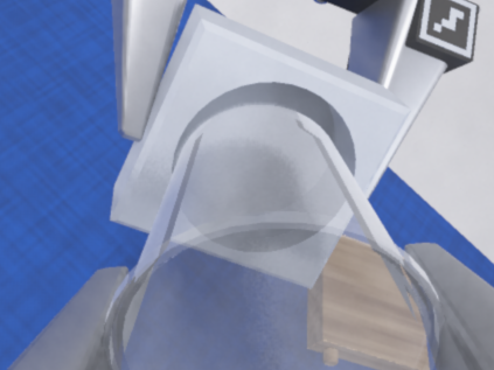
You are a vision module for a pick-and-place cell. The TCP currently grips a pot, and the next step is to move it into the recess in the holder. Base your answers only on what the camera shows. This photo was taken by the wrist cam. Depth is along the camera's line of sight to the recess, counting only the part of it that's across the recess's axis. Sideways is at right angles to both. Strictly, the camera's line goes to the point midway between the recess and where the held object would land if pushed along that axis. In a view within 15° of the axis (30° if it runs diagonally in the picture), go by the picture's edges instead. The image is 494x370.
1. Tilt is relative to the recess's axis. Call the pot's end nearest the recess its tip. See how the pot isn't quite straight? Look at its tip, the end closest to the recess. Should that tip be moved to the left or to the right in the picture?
Left
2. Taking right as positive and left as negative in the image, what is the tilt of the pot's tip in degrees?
9°
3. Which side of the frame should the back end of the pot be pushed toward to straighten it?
Right
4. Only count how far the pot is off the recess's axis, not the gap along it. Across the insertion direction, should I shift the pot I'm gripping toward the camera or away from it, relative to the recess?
I should shift it away from the camera.
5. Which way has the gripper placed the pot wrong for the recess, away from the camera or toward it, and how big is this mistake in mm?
Toward the camera, 6.0 mm.
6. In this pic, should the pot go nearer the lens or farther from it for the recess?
Farther
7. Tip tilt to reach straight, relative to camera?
7° away from the camera.
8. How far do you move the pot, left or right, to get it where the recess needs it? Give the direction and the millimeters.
1.8 mm right
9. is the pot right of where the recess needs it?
no
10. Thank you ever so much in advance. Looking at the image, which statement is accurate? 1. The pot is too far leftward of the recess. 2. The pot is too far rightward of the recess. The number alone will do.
1
